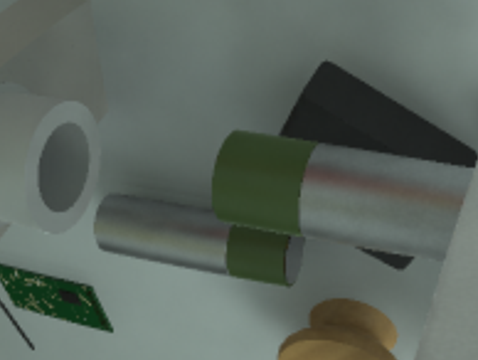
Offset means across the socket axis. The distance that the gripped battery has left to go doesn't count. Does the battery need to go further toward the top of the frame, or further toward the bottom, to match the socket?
Further toward the bottom
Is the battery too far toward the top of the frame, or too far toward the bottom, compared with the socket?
Too far toward the top
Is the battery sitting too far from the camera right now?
Yes
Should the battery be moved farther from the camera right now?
No
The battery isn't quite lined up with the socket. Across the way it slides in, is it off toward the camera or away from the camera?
away
